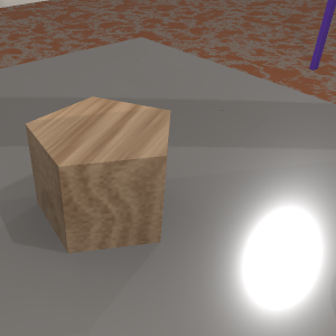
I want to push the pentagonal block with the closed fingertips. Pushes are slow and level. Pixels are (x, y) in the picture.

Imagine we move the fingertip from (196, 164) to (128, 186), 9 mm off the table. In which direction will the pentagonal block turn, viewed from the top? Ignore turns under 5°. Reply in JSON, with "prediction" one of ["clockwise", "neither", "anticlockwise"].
{"prediction": "neither"}
